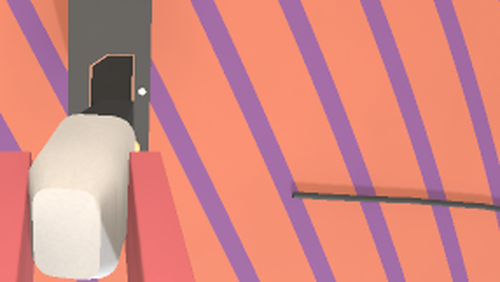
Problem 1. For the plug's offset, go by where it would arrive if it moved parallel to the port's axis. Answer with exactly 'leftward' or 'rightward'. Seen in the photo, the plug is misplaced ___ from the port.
leftward
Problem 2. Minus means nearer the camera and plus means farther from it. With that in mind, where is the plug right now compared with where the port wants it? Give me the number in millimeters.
-2 mm
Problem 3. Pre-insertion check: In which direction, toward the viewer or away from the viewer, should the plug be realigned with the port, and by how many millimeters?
Away from the viewer, 2 mm
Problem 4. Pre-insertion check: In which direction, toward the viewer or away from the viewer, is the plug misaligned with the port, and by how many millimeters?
Toward the viewer, 2 mm
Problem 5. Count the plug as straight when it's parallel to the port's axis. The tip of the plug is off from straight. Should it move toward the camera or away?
toward
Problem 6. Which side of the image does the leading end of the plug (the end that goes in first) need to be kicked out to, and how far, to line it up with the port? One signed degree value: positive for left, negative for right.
11°
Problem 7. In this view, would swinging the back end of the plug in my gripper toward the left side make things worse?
Yes
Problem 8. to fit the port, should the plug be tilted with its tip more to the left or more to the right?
left
